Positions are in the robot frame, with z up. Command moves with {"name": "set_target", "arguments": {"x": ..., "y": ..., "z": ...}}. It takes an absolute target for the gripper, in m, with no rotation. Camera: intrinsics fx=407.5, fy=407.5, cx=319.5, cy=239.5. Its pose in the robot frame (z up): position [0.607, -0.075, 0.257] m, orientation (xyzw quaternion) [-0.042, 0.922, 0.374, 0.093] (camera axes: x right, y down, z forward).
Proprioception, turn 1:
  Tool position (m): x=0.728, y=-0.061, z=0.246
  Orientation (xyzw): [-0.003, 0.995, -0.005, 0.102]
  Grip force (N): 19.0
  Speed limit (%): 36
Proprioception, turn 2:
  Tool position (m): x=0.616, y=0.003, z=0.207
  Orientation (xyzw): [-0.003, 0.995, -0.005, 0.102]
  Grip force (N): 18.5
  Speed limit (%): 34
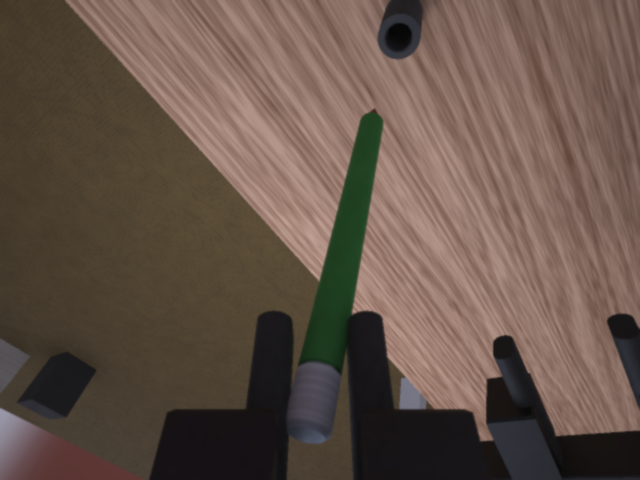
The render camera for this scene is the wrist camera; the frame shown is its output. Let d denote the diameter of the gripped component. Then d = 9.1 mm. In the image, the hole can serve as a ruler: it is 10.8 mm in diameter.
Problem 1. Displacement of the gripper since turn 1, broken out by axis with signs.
x=-0.112, y=0.064, z=-0.039
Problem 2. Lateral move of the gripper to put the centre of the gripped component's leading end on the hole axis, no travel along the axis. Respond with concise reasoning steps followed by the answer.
Now at x=0.616, y=0.003, z=0.207
Move by x=-0.005, y=-0.019, z=0.000
x: 0.616 - 0.005 = 0.611
y: 0.003 - 0.019 = -0.016
z: 0.207 + 0.000 = 0.207
So: {"name": "set_target", "arguments": {"x": 0.611, "y": -0.016, "z": 0.207}}
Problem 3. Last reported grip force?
18.5 N
